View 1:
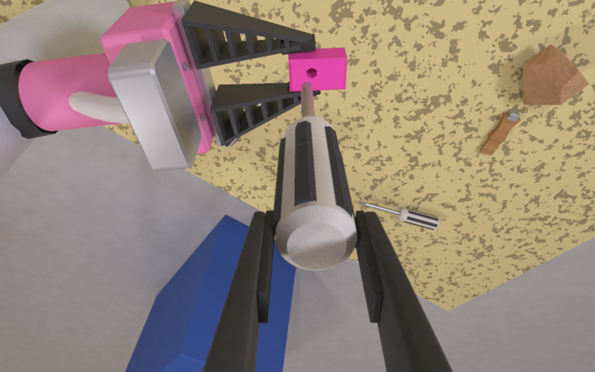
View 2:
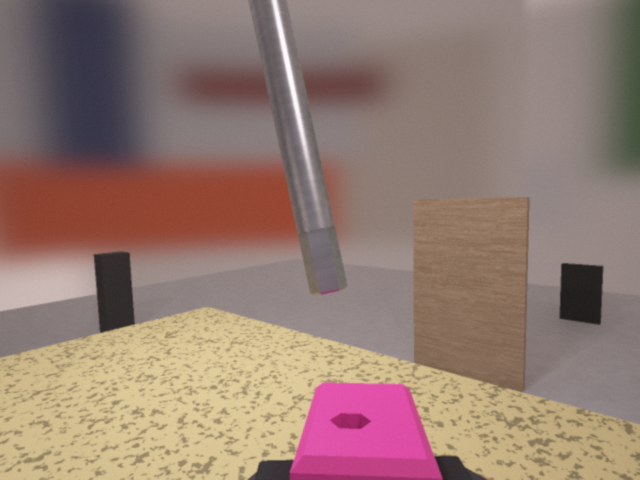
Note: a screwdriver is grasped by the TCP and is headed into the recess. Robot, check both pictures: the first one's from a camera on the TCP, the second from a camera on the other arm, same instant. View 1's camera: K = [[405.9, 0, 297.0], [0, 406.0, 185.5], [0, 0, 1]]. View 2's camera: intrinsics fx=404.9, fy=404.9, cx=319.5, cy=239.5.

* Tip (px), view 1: (306, 86)
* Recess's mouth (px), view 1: (311, 73)
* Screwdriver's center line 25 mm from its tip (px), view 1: (307, 102)
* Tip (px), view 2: (329, 291)
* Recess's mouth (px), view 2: (350, 420)
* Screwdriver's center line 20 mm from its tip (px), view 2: (303, 169)
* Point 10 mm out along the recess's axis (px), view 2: (349, 360)
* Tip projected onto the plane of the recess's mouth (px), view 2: (331, 430)
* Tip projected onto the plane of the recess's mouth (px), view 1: (305, 68)
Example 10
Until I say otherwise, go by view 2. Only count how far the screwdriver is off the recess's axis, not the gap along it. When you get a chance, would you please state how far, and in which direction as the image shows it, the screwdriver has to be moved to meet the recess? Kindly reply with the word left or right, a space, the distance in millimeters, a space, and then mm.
right 3.1 mm
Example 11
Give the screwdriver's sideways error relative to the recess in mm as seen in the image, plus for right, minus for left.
-3.1 mm
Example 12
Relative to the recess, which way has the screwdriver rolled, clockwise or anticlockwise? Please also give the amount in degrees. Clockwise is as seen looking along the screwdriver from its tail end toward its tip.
7° anticlockwise
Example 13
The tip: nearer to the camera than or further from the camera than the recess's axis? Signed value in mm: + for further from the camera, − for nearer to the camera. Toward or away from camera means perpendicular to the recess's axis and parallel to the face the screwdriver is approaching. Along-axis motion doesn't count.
-3.7
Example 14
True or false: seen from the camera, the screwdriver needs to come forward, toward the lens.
False
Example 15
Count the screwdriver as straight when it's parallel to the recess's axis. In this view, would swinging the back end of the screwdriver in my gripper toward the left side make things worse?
Yes
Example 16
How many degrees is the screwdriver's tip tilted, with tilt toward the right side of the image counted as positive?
11°
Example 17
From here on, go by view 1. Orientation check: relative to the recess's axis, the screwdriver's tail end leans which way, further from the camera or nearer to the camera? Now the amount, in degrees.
11° nearer
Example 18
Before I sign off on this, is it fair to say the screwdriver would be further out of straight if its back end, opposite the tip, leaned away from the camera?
No
